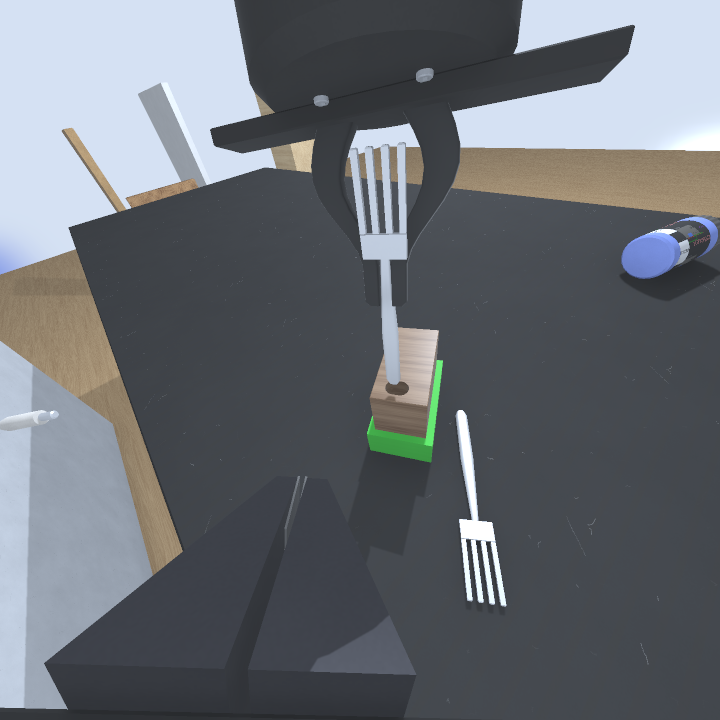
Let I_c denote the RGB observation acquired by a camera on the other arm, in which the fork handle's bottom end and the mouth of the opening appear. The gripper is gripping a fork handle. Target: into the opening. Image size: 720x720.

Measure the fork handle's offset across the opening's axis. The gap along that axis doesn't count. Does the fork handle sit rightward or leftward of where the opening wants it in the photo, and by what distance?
Leftward, 2 mm

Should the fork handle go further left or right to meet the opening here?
right
